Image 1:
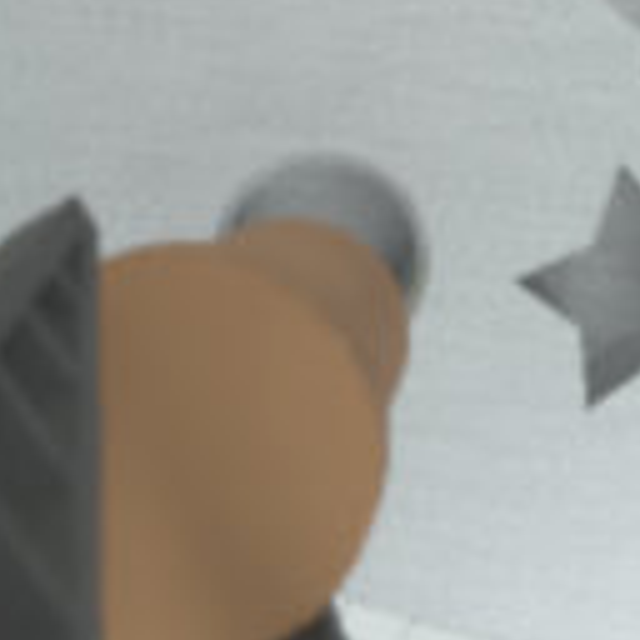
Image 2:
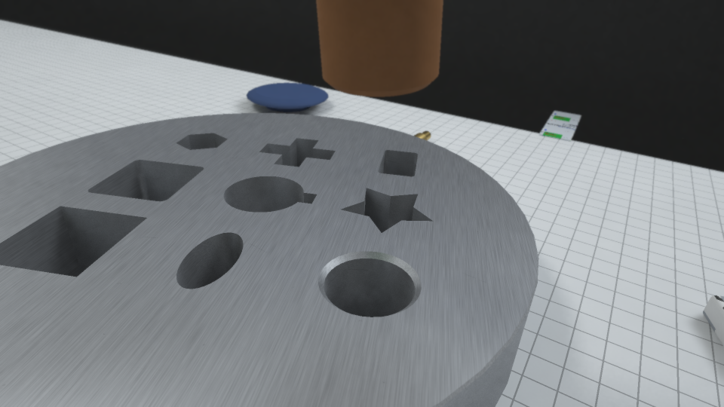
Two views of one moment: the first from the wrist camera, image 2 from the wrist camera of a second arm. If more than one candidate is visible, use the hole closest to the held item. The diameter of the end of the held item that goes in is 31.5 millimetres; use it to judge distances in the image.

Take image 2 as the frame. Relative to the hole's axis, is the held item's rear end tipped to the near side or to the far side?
near side
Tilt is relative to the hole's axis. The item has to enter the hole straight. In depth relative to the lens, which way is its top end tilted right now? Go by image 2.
Toward the lens
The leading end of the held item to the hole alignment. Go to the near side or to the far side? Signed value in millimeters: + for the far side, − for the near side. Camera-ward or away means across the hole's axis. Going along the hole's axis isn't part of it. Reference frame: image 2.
2.4
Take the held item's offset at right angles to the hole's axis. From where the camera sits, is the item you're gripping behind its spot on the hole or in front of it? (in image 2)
In front
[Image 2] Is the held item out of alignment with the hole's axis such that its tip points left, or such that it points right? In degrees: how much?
4.4 degrees right
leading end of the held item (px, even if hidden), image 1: [293, 335]
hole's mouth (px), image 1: [320, 261]
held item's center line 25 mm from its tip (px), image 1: [271, 358]
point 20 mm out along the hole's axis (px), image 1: [318, 280]
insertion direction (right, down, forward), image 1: [0.03, -0.30, 0.95]
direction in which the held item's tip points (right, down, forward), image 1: [0.11, -0.22, 0.97]
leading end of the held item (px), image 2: [380, 79]
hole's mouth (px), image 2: [369, 280]
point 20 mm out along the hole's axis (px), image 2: [373, 233]
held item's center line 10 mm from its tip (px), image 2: [379, 42]
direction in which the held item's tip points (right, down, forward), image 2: [0.03, 0.84, 0.54]
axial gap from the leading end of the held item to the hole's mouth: 71.5 mm
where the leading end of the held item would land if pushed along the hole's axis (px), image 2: [366, 284]
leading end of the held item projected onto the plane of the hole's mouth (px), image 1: [306, 256]
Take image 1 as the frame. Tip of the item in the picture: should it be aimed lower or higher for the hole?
higher
